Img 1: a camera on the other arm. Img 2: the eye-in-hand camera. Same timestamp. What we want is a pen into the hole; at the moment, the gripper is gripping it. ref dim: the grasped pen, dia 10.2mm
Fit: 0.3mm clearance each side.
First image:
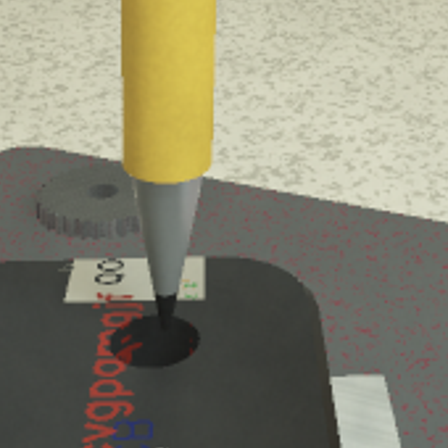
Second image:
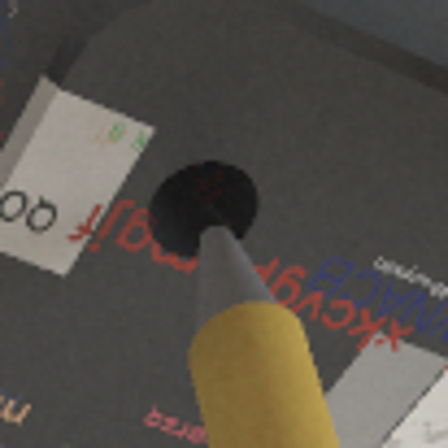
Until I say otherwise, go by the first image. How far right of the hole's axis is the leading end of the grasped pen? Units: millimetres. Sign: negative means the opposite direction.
1.3
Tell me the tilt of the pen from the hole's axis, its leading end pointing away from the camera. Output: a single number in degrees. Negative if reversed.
3
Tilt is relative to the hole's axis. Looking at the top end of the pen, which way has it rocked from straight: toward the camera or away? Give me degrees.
Toward the camera, 3°
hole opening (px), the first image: (154, 340)
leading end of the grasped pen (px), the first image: (165, 328)
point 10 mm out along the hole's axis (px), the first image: (154, 266)
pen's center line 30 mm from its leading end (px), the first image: (168, 102)
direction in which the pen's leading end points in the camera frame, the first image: [-0.06, 0.95, 0.31]
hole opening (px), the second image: (202, 211)
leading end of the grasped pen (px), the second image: (205, 205)
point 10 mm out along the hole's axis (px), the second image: (214, 271)
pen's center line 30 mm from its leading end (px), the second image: (260, 402)
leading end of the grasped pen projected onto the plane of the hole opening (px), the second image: (204, 198)
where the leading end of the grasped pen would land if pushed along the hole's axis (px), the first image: (165, 337)
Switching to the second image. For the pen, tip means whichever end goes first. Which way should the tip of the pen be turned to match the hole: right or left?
Right
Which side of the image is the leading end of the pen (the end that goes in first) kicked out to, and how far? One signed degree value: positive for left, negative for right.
2°
